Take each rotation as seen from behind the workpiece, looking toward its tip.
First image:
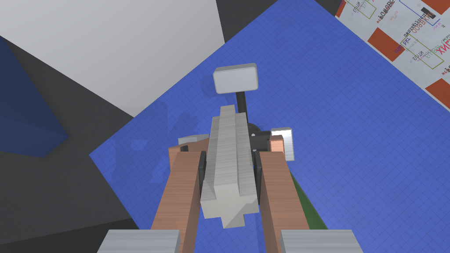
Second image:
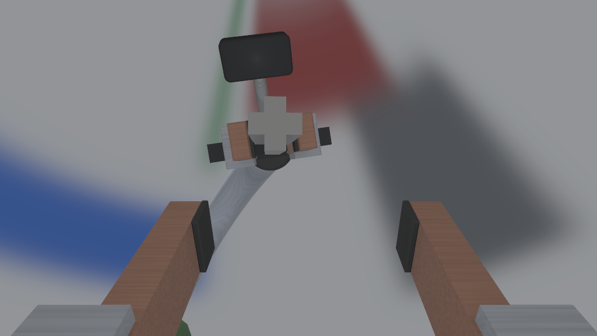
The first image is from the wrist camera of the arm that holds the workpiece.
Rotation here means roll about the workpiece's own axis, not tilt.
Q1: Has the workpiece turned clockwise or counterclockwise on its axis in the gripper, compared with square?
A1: Counterclockwise

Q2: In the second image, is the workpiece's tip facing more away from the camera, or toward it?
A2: Toward

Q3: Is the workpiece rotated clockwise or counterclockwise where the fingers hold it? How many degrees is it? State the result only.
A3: Counterclockwise, 9°
